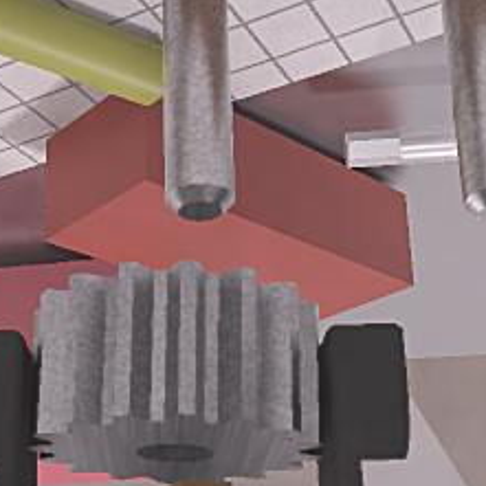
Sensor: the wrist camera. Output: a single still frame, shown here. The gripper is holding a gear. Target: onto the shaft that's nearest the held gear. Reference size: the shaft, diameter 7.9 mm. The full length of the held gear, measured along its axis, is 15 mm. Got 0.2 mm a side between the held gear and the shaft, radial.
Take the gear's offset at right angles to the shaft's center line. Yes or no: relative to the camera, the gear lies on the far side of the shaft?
Yes
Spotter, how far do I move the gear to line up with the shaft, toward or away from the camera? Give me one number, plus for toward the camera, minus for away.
+1.3 mm
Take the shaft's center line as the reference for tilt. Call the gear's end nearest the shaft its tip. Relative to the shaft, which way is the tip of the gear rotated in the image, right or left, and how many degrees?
Right, 2 degrees
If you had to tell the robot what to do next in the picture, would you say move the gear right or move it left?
I'd say move it right.
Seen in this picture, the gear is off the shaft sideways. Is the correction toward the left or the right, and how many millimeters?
Toward the right, 2.8 mm
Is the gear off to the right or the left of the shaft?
It's off to the left.
